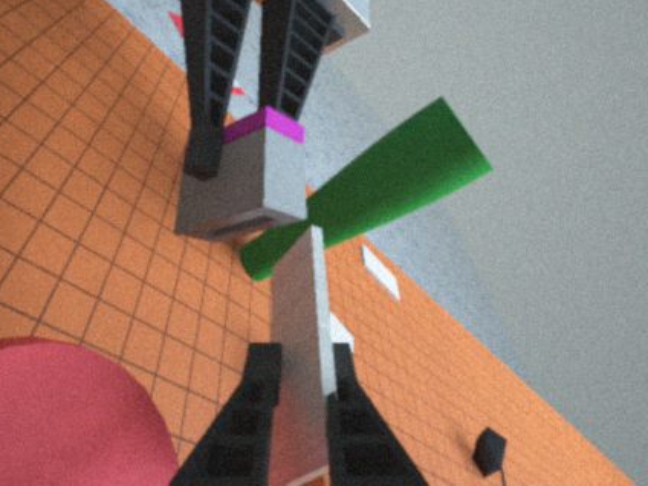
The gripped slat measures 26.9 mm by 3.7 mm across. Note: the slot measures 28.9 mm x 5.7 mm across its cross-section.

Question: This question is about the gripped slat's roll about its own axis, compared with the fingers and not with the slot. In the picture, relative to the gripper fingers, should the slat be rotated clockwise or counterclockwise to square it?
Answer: It should be rotated counterclockwise.
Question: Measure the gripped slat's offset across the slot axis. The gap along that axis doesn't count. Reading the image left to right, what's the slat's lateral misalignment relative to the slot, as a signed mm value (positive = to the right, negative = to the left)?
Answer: +19 mm
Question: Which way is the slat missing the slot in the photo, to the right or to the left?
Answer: It's missing it to the right.
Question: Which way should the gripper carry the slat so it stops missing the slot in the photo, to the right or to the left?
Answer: It should carry it to the left.
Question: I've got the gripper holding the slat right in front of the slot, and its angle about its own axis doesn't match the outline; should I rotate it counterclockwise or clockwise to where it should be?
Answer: Rotate it 19° clockwise.
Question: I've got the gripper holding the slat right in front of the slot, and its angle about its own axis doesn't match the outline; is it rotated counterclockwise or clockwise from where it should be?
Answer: It's rotated 19° counterclockwise from where it should be.
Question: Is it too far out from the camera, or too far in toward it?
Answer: Too far out from the camera, 9 mm.
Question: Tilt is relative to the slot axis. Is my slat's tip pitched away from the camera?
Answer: Yes.
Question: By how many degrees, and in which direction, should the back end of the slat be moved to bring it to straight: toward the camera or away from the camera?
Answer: 21°, away from the camera
